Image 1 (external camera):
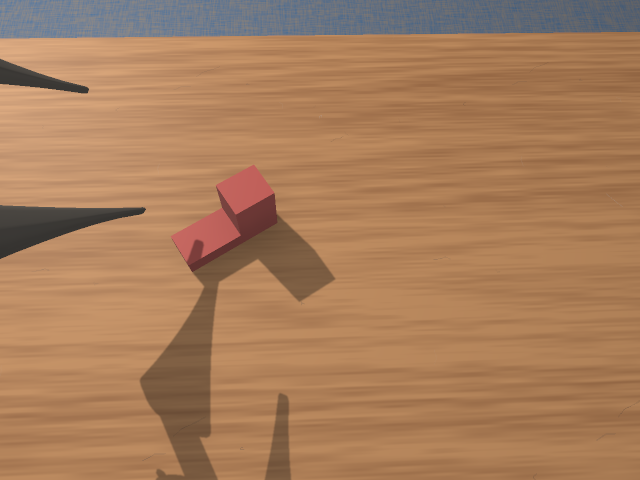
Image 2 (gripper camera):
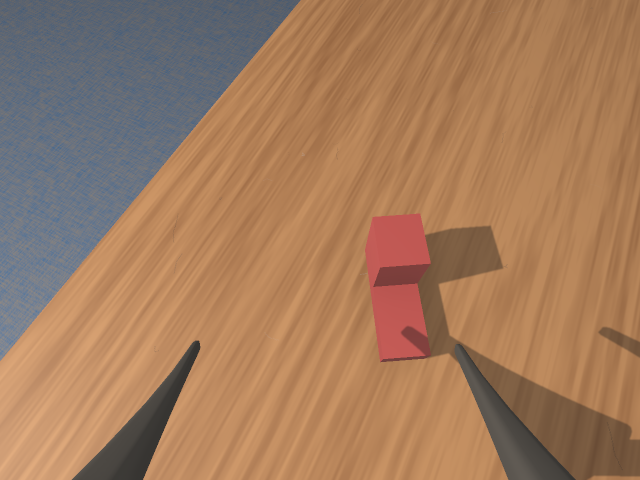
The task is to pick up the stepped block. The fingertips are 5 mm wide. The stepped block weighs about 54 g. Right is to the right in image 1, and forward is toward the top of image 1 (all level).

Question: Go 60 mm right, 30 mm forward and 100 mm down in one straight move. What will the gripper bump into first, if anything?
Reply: The stepped block
